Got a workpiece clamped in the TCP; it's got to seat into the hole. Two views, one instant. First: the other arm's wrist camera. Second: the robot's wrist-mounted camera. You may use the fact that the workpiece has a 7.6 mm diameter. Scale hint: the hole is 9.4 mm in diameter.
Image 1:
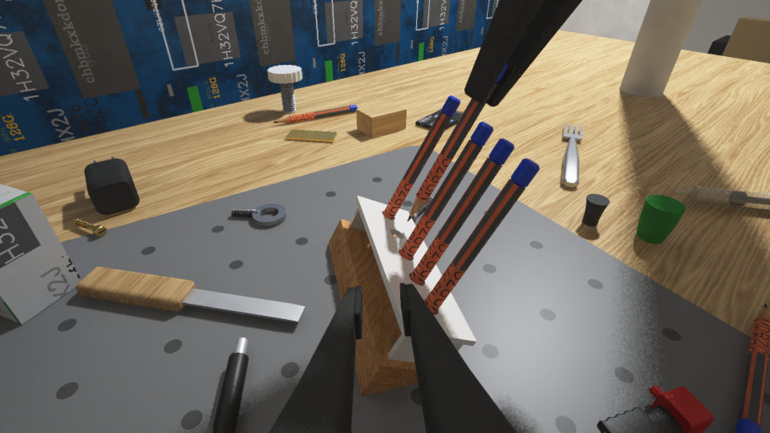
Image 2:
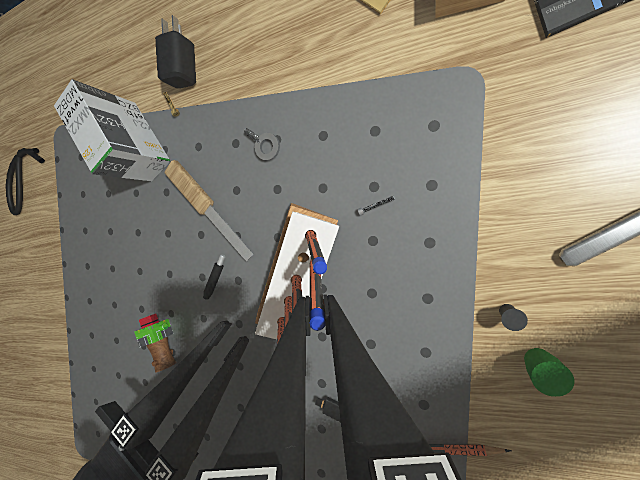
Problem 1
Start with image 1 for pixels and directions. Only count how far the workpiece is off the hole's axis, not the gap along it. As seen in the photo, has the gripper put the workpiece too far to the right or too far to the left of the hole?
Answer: It has put it too far to the right.
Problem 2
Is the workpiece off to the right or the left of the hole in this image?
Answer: The right
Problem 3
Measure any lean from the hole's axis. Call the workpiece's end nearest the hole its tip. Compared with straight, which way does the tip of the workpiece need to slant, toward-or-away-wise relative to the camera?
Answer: Toward the camera
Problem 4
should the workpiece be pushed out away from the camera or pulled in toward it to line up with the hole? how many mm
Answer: pulled in toward the camera, 9.1 mm
